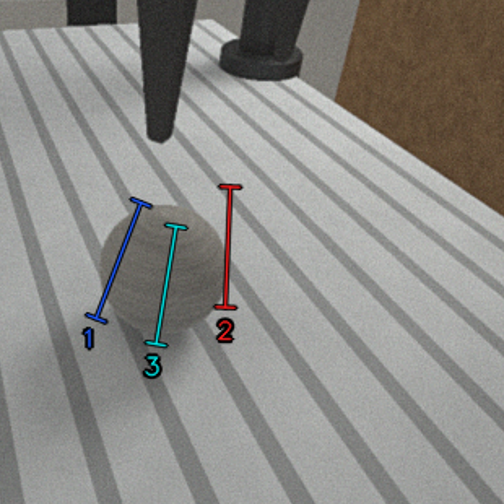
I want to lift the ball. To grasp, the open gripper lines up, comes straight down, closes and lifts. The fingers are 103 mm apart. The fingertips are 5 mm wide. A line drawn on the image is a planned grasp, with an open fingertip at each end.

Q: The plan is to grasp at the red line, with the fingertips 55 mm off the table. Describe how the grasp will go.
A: The fingers miss it, and close on air.
